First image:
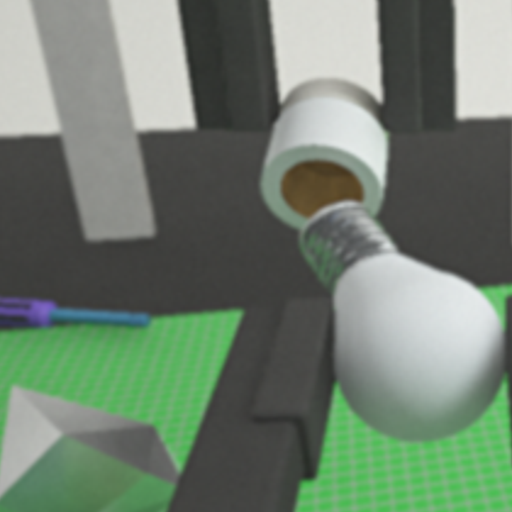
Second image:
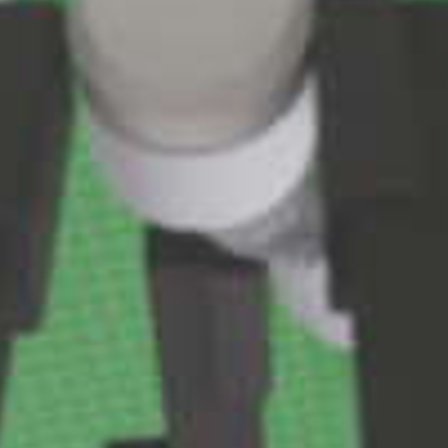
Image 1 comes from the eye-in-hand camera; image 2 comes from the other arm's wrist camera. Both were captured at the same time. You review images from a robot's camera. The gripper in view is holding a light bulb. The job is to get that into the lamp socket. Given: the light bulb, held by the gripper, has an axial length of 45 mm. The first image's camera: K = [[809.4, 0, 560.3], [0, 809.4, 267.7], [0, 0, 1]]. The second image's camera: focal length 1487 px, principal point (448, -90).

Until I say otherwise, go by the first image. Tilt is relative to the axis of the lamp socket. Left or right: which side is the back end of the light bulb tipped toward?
Right
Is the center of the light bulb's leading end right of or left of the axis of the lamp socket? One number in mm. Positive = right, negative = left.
3.0
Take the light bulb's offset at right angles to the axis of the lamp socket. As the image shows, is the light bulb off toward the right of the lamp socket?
Yes
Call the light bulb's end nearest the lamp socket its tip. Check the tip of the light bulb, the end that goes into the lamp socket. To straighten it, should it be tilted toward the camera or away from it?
Away from it
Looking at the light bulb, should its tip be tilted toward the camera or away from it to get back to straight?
away
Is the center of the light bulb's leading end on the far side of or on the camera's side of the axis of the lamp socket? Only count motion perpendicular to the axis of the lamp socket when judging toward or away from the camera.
camera's side
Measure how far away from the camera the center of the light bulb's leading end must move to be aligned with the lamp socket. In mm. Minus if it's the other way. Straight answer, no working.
1.6
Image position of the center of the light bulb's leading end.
(334, 228)
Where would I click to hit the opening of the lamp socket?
(322, 191)
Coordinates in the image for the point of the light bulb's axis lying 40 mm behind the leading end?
(451, 398)
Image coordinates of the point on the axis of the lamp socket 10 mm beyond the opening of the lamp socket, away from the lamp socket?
(316, 227)
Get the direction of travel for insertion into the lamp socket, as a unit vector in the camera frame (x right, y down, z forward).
[-0.09, -0.71, 0.70]
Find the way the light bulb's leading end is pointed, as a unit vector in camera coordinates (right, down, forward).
[-0.58, -0.70, 0.42]
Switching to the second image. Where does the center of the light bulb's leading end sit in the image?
(242, 184)
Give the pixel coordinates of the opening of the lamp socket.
(205, 129)
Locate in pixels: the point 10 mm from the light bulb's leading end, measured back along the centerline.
(291, 203)
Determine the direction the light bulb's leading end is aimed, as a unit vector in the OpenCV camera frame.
[-0.44, -0.36, -0.82]
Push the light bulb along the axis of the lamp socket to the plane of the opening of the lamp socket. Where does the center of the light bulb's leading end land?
(238, 134)
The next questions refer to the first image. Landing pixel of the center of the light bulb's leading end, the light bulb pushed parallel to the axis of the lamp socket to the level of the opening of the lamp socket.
(340, 188)
